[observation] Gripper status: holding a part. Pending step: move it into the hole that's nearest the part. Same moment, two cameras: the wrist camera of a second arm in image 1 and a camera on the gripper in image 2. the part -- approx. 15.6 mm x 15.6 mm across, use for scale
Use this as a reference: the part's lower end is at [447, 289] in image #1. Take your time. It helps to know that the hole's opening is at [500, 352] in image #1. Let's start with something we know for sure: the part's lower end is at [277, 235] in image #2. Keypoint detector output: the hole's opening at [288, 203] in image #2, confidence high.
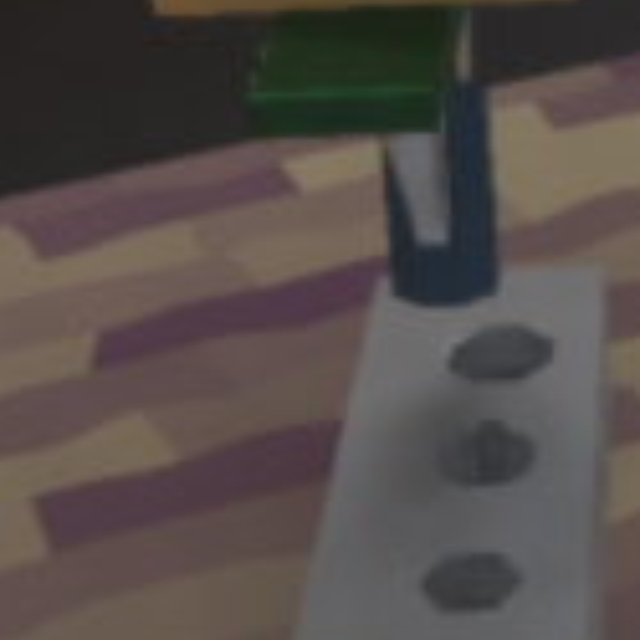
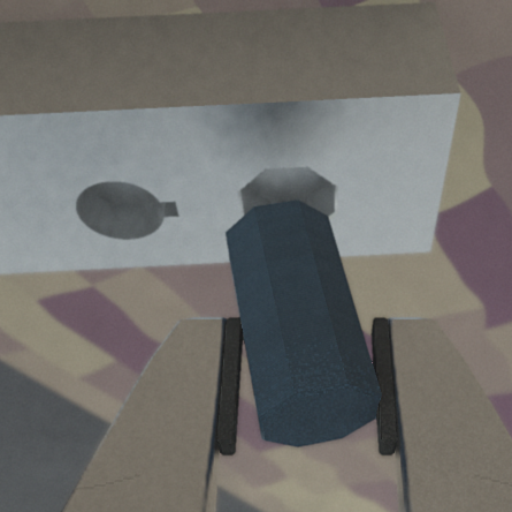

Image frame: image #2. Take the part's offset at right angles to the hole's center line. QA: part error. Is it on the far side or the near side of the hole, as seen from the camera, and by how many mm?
Near side, 6.7 mm
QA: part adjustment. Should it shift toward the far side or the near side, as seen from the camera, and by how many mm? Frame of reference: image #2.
Far side, 6.7 mm
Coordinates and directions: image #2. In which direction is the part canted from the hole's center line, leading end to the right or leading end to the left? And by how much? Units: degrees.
9° left
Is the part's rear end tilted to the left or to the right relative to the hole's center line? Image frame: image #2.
Right
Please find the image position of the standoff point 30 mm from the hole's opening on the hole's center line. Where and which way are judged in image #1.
[482, 180]
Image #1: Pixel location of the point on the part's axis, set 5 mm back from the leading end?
[445, 257]
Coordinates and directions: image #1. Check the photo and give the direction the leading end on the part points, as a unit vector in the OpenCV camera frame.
[0.03, 0.95, 0.30]
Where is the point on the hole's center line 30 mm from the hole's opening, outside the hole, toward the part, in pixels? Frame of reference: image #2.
[295, 355]
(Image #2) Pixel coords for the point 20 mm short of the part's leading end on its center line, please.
[303, 346]
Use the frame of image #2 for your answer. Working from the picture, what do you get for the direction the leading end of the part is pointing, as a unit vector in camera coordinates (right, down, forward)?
[-0.20, -0.79, 0.58]
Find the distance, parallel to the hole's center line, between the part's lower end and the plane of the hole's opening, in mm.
12.8 mm
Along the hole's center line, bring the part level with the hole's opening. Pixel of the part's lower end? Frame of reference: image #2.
[275, 175]
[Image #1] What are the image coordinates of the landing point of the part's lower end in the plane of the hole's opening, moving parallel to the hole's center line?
[455, 361]
